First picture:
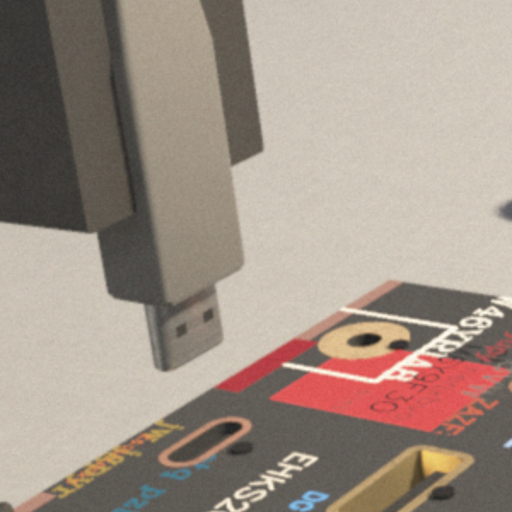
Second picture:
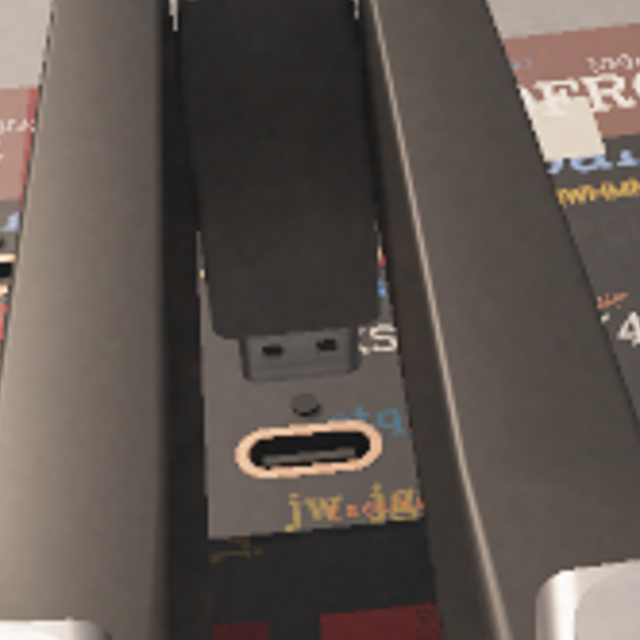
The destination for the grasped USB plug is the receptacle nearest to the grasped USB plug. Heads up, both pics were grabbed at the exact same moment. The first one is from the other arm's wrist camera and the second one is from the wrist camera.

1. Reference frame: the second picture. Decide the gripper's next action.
It's lined up and straight, so push it straight in.
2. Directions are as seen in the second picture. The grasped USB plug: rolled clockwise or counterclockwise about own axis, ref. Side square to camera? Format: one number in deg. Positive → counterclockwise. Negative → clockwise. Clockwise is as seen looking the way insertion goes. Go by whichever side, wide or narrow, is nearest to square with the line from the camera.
0
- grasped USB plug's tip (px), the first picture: (190, 354)
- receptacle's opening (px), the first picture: (205, 441)
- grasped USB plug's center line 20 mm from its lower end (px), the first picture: (154, 141)
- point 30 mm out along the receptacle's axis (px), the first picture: (152, 127)
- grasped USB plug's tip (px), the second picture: (302, 368)
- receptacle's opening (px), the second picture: (309, 449)
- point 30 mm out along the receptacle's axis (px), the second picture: (277, 130)
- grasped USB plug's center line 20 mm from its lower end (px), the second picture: (278, 147)
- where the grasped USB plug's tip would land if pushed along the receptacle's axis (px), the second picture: (309, 450)
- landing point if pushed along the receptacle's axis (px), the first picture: (204, 441)
